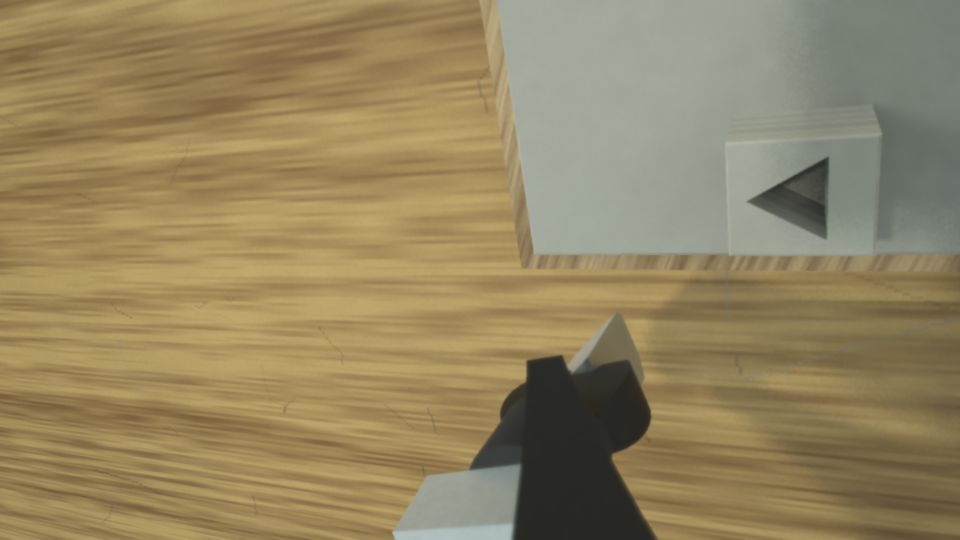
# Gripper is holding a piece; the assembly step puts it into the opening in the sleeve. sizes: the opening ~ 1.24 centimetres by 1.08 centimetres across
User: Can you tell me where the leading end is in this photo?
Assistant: (618,337)
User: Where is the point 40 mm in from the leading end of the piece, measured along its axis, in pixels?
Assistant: (519,505)
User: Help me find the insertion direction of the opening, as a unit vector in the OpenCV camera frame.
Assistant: [0.37, -0.42, 0.83]
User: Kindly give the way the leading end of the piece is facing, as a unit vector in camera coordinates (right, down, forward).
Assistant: [0.43, -0.40, 0.81]
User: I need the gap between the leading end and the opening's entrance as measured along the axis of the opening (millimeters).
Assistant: 8 mm
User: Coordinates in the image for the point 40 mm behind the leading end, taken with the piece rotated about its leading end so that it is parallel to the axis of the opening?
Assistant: (541,515)
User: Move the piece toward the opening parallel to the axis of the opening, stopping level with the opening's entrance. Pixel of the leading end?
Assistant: (627,314)
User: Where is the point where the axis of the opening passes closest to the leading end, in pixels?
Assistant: (799,219)
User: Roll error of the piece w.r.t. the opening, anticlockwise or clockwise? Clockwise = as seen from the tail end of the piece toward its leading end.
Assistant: anticlockwise
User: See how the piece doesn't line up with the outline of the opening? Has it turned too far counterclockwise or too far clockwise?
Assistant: counterclockwise
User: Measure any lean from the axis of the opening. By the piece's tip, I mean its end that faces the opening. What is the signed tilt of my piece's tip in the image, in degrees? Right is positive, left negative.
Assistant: 4°
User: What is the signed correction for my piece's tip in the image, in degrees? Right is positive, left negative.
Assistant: -4°
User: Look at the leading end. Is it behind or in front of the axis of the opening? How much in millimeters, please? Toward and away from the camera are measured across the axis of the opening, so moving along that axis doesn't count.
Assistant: behind, 25 mm
